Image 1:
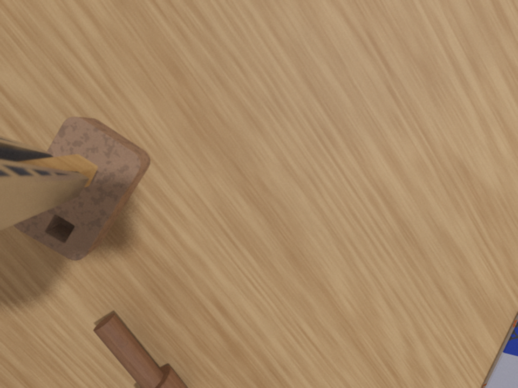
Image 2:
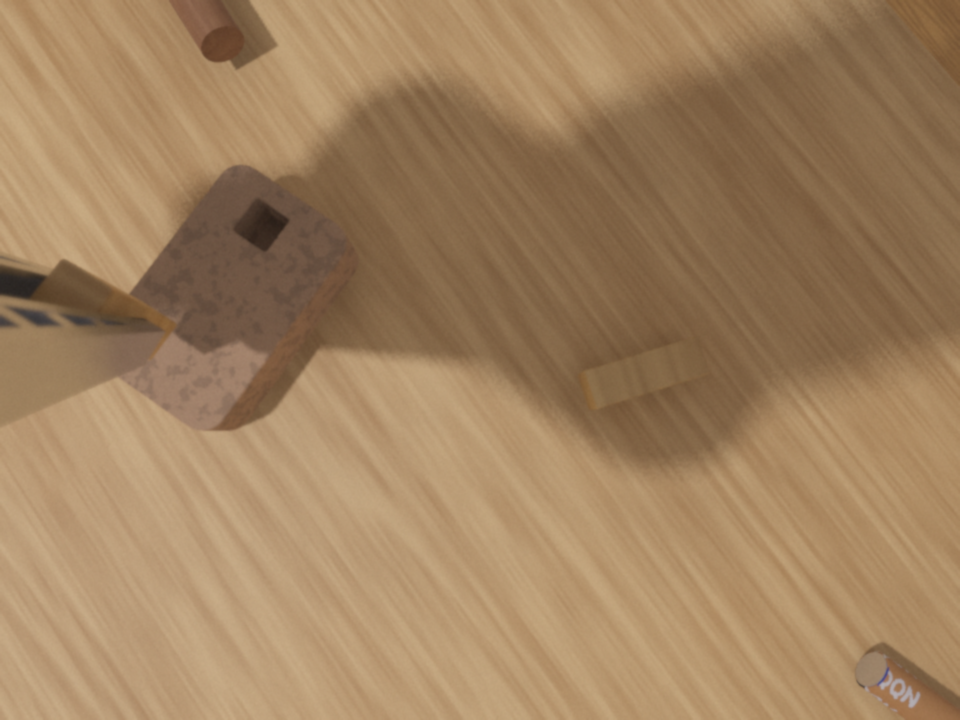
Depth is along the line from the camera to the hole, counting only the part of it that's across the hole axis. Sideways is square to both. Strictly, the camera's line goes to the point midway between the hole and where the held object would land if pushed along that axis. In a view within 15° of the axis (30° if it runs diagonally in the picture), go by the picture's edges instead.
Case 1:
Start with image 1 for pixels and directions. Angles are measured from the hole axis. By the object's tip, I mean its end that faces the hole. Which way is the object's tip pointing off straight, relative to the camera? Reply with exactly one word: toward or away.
toward

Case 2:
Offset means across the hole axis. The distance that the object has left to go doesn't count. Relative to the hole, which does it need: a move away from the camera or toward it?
away

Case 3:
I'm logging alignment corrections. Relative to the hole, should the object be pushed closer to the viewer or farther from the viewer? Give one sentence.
It should be pushed farther from the viewer.

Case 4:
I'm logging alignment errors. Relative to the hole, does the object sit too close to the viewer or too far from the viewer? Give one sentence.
It sits too close to the viewer.

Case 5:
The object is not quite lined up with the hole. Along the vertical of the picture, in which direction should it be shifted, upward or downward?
Downward

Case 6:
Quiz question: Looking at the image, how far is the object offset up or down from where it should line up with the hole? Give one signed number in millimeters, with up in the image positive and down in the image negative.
+20.6 mm

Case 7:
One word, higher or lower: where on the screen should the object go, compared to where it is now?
lower

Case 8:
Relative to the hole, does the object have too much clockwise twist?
No.
